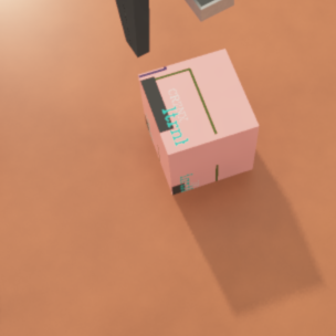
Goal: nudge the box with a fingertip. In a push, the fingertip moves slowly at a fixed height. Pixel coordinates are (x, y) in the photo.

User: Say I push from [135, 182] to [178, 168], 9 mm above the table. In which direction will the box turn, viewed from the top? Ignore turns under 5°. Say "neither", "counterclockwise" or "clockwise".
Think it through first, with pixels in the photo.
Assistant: In the photo, it goes mostly right.
The center of mass is at [198, 124]. Projected to the push's height, it's at [198, 139].
The push's line passes below the center of mass.
Pushing right, below the center of mass, turns it counterclockwise.
Answer: counterclockwise
